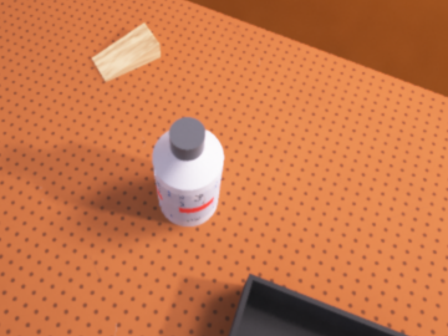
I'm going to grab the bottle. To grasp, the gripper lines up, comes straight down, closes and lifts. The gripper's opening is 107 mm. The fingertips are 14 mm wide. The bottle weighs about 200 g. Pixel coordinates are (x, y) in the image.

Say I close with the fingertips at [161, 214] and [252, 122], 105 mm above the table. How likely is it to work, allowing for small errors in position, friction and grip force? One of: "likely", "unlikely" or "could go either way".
unlikely
